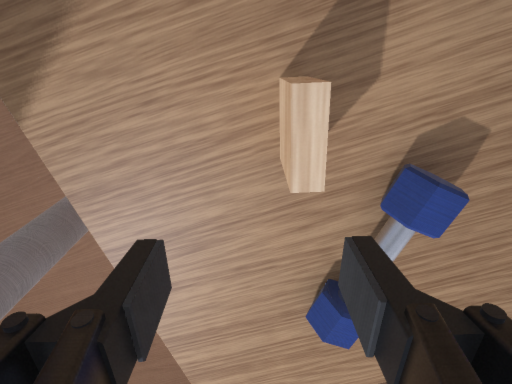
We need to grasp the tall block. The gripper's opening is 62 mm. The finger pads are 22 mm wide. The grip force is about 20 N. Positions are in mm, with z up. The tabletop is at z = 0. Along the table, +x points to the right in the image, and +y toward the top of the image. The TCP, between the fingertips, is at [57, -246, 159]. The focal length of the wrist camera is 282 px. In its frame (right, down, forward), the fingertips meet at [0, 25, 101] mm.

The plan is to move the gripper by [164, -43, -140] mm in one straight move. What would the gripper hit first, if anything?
The dumbbell

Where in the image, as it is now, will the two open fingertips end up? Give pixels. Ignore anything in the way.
[404, 199] and [474, 198]

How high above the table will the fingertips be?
19 mm

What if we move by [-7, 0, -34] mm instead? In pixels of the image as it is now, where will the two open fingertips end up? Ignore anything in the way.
[172, 217] and [305, 215]

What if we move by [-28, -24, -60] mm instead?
[153, 230] and [259, 229]

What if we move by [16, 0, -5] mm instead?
[214, 255] and [379, 252]
